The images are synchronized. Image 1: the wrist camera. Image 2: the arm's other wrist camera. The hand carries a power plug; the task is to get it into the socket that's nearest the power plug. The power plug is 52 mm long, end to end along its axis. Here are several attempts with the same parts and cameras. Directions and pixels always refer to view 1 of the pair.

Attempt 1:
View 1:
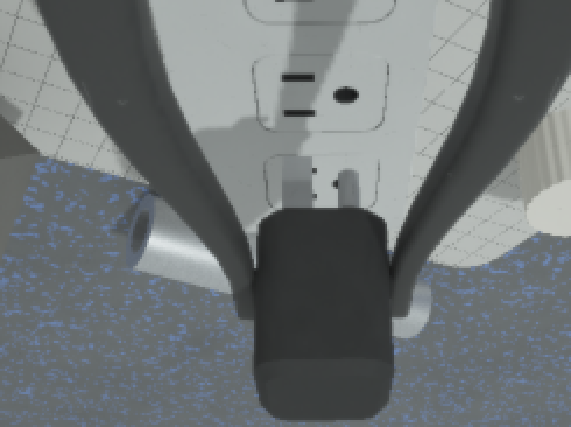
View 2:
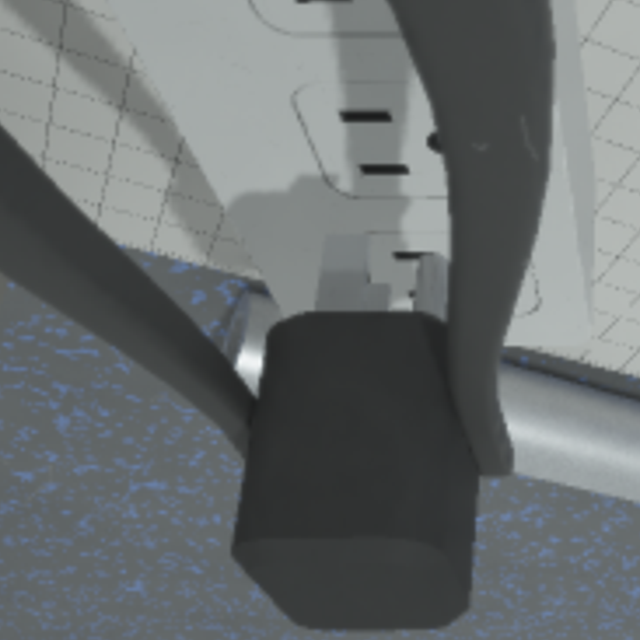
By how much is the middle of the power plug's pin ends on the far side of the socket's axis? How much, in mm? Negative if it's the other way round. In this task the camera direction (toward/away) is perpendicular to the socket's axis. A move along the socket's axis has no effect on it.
0.0
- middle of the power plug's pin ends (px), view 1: (321, 173)
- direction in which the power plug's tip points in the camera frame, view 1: [-0.01, -0.89, 0.45]
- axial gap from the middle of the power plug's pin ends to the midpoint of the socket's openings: 21.8 mm

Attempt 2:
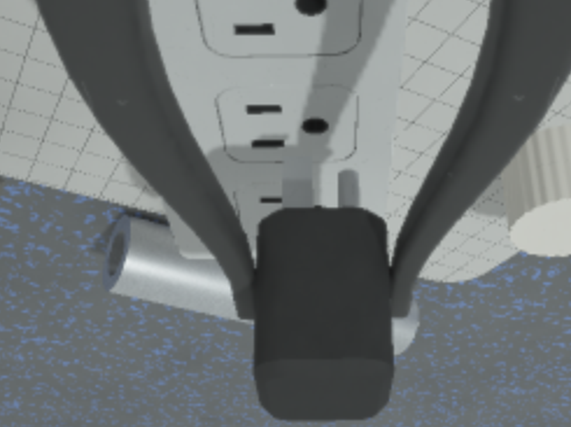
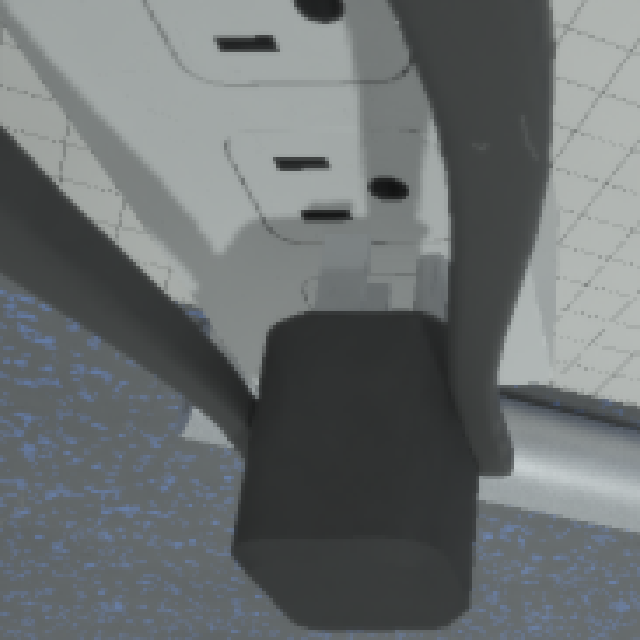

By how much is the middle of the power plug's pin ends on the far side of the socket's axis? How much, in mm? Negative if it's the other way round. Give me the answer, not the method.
2.5
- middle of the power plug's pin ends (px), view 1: (321, 173)
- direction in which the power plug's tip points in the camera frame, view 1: [-0.01, -0.89, 0.45]
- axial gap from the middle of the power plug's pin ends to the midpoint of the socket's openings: 10.9 mm

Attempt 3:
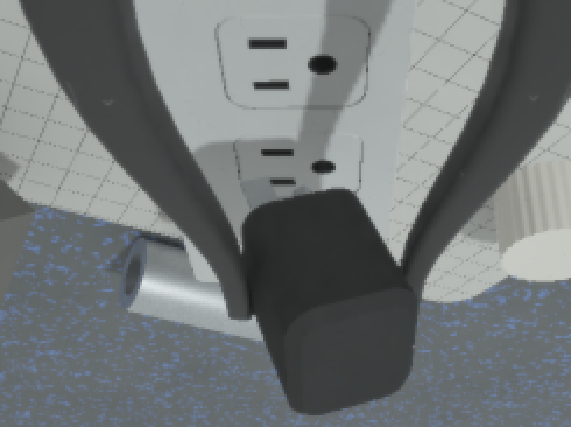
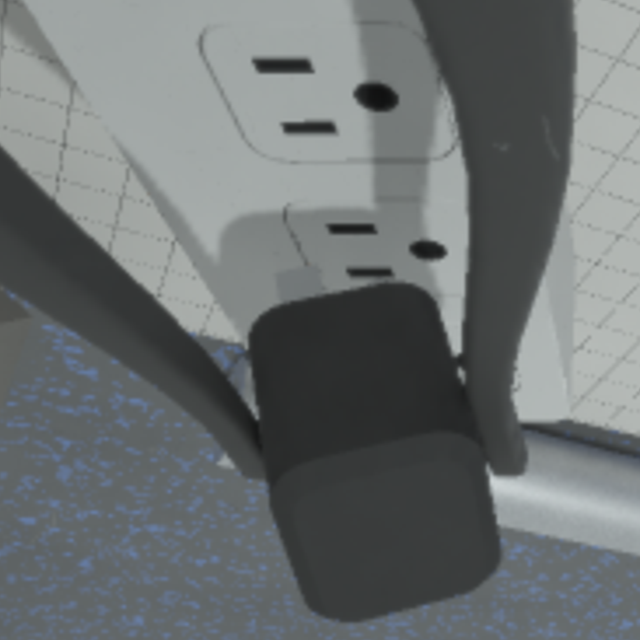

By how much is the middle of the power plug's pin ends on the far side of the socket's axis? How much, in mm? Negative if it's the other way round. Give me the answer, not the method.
-7.8
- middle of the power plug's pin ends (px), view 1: (277, 198)
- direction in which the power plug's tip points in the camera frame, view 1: [-0.33, -0.67, 0.67]
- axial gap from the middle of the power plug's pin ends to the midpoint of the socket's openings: 14.0 mm
